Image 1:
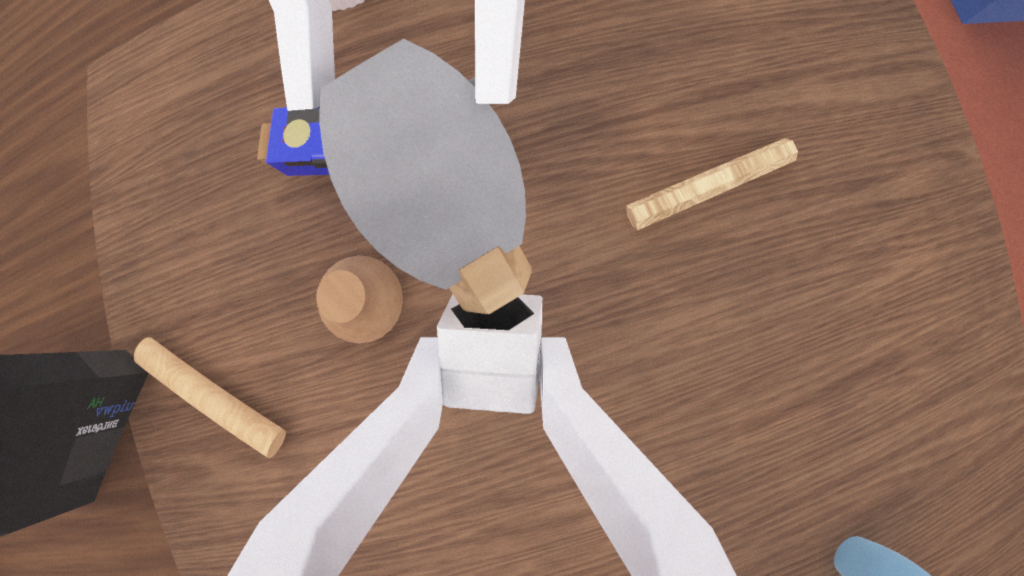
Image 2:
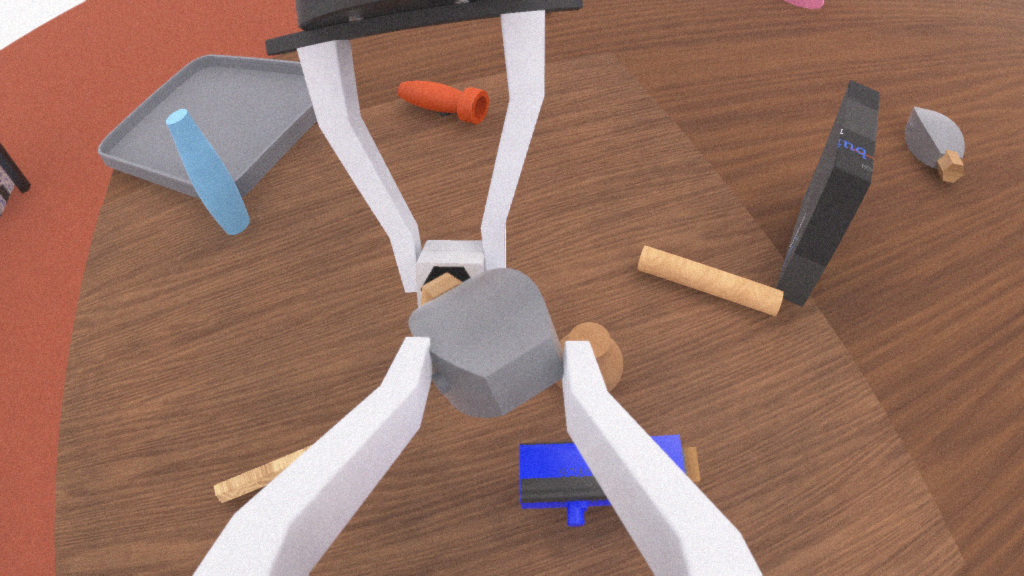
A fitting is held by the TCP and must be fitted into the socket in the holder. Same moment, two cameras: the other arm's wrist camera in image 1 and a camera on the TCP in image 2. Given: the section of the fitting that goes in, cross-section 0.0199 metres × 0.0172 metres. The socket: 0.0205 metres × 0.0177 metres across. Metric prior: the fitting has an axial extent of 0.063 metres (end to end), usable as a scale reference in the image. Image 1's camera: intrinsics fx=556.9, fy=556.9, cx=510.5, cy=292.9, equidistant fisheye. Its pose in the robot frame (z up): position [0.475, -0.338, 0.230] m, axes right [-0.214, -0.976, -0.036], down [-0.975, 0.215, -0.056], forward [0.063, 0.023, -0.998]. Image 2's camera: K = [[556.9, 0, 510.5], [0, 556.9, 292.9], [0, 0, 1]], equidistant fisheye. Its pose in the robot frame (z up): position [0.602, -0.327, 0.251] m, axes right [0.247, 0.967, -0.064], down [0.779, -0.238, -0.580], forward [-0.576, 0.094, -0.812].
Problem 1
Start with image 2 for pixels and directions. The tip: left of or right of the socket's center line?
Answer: Left
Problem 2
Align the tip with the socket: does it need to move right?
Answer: Yes
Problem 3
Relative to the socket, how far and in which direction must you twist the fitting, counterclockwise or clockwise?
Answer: Twist it 21.0° clockwise.
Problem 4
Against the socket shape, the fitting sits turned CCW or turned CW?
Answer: CCW
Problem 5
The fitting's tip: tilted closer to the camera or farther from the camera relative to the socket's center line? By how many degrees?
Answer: 13.8° farther
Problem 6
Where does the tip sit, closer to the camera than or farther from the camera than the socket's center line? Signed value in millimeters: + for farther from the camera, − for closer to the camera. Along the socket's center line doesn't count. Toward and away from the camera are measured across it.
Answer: +1.4
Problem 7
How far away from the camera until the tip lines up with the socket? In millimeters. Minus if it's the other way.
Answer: -1.4
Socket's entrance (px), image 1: (492, 311)
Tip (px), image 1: (499, 291)
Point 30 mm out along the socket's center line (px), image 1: (490, 194)
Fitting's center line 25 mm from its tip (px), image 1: (448, 207)
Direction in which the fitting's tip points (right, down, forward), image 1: [0.46, 0.78, 0.42]
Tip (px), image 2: (443, 298)
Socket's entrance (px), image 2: (449, 290)
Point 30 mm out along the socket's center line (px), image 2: (438, 331)
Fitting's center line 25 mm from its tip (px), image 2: (470, 324)
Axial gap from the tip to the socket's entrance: 5.1 mm
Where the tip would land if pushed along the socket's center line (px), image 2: (445, 292)
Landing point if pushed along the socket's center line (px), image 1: (499, 309)
